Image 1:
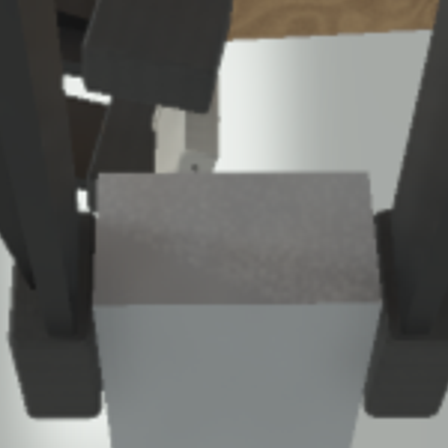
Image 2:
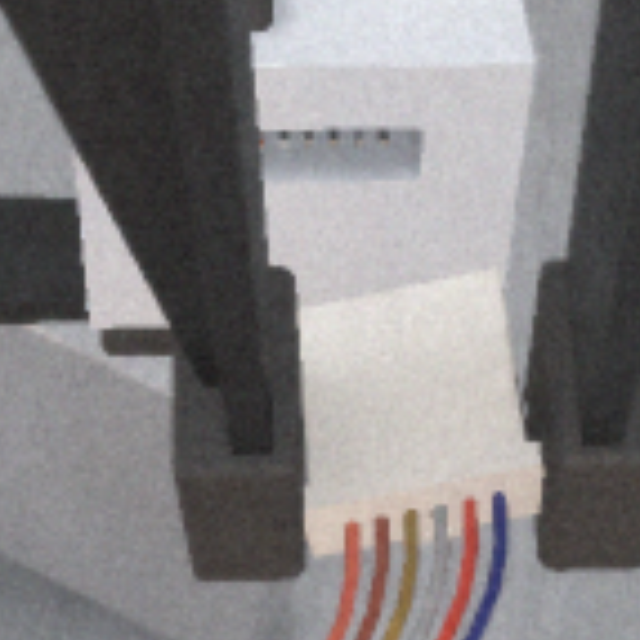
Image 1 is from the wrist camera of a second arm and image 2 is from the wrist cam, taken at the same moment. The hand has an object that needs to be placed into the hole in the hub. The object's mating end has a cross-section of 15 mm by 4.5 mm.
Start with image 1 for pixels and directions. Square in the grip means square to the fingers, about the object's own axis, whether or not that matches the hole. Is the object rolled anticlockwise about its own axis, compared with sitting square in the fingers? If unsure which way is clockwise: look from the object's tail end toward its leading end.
Yes

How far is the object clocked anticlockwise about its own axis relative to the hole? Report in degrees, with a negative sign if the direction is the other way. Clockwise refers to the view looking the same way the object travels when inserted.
15

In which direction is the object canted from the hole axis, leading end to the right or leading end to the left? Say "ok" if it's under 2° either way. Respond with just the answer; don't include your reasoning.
ok

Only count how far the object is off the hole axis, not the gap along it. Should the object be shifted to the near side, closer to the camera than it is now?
Yes

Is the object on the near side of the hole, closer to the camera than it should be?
No

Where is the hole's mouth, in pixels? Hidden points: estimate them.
(186, 288)

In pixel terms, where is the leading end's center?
(185, 194)

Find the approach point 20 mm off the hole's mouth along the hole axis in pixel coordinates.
(185, 152)

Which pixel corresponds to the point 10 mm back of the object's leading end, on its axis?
(186, 132)

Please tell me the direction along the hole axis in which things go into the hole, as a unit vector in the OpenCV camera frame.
[0.01, 0.87, -0.50]

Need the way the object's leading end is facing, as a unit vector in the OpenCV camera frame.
[0.00, 0.87, -0.49]

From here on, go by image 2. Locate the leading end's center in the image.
(401, 308)

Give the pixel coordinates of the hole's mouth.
(322, 156)

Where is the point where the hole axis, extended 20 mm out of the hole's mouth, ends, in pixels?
(341, 335)

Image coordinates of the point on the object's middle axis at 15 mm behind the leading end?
(419, 464)

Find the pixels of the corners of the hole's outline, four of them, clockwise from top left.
(222, 130), (424, 128), (419, 180), (223, 183)

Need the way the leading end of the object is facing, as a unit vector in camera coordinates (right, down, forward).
[-0.08, -0.78, 0.61]

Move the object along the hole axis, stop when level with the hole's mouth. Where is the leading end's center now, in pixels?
(380, 154)

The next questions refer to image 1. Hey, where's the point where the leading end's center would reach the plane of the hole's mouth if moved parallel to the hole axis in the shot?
(185, 311)

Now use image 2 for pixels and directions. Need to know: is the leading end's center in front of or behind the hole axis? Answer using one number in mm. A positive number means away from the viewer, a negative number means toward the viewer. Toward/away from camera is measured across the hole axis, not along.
0.5

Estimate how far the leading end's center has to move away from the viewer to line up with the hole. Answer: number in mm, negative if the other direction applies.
-0.5

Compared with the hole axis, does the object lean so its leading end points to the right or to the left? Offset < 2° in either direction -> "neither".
neither
